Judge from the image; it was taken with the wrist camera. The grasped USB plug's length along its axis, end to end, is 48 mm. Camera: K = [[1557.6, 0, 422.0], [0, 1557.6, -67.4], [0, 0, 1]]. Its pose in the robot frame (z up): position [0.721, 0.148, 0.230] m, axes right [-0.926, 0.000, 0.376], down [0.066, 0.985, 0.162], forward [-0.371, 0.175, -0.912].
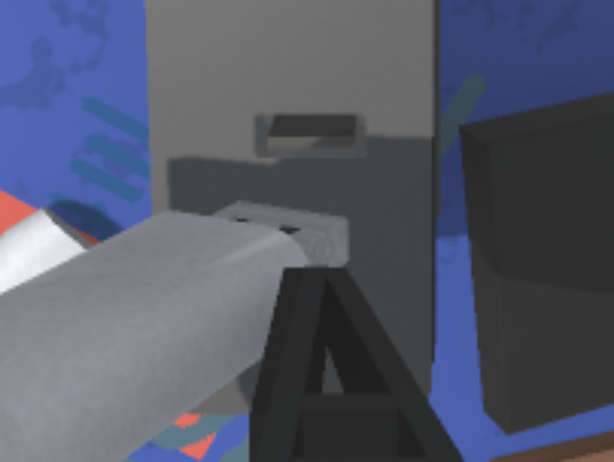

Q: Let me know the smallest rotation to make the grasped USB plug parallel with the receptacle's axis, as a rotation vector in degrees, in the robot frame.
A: [-2, -24, 1]
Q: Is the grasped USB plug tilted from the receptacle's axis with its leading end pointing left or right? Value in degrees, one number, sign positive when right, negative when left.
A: +24
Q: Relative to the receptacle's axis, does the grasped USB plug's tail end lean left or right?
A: left
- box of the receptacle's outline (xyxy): [253, 114, 366, 158]
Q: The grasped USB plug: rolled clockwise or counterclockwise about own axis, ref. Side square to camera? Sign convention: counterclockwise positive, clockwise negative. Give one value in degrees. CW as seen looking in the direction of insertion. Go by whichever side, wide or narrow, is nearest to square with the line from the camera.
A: -35
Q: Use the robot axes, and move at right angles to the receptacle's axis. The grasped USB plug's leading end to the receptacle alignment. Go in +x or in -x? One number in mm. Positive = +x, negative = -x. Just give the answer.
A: +0.1
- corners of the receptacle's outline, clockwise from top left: (253, 114), (366, 114), (366, 158), (254, 158)
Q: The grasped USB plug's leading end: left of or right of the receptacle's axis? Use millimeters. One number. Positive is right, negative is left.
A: +0.4
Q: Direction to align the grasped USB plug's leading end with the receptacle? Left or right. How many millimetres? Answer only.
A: left, 0.4 mm
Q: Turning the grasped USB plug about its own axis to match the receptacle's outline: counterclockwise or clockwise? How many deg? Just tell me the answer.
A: 0 degrees
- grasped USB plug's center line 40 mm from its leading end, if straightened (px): (245, 438)
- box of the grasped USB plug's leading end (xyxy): [237, 199, 348, 263]
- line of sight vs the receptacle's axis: 18 degrees
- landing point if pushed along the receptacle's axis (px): (311, 146)
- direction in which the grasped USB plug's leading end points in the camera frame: [0.41, -0.13, 0.90]
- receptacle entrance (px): (310, 136)
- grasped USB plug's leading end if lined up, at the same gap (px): (290, 219)
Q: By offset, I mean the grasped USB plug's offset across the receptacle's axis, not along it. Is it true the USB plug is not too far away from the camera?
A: No
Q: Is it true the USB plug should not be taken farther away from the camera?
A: Yes
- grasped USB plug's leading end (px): (292, 231)
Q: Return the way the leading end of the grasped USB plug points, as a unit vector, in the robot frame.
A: [-0.72, 0.03, -0.69]
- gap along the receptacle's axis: 26.0 mm
